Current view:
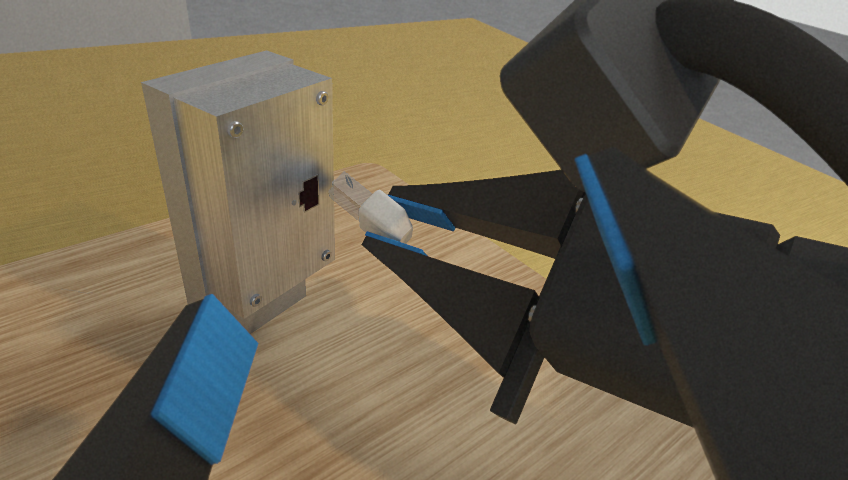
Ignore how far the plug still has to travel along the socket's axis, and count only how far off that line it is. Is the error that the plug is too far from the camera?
Yes
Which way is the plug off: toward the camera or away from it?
Away from the camera, 6.3 mm.
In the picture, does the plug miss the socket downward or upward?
It misses upward in the picture.
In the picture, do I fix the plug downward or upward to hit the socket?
Fix it downward in the picture.
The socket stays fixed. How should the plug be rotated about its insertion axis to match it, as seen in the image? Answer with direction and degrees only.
clockwise 26 degrees
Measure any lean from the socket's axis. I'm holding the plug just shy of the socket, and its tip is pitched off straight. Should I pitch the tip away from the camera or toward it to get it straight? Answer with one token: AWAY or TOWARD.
AWAY
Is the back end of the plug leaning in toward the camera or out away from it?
away
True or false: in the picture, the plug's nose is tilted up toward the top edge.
True
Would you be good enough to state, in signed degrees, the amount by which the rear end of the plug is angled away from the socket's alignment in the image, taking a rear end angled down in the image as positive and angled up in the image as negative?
+13°
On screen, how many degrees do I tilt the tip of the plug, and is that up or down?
13°, down
